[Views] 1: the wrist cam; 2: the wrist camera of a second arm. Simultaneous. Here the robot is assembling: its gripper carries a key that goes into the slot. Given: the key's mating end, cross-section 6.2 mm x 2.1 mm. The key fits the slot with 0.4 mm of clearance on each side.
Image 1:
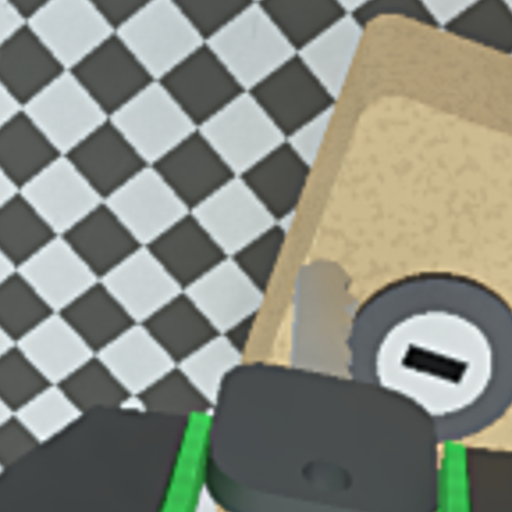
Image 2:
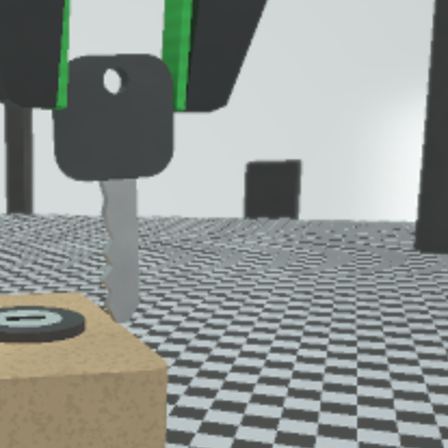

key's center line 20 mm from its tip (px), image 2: (116, 198)
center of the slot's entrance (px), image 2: (25, 318)
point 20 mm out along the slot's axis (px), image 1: (442, 468)
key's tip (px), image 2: (120, 321)
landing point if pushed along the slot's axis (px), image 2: (120, 322)
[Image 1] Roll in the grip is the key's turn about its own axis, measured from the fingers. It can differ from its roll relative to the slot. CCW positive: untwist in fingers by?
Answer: +8°
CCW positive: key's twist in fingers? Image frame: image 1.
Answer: -8°
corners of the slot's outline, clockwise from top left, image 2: (4, 317), (44, 315), (47, 319), (6, 321)
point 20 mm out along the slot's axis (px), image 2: (24, 200)
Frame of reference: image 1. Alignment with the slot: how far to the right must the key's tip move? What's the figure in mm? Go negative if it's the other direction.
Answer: 11.2
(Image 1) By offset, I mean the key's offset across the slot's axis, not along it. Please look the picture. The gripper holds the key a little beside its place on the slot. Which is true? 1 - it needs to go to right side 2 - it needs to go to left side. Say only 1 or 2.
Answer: 1
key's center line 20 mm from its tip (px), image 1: (325, 371)
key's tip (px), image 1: (326, 269)
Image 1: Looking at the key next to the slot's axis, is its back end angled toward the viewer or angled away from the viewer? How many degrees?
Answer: 2 degrees away
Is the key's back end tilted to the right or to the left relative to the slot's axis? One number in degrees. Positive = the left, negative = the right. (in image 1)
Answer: -1
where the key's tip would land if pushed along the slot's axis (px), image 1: (326, 268)
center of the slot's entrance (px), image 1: (434, 364)
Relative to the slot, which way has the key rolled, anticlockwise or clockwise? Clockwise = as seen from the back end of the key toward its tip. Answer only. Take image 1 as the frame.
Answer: anticlockwise
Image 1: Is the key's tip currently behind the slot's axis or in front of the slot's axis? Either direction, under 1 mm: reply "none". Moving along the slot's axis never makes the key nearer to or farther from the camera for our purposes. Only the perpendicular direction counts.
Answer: in front
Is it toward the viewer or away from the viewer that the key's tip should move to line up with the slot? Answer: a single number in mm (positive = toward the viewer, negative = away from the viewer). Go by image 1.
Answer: -11.3
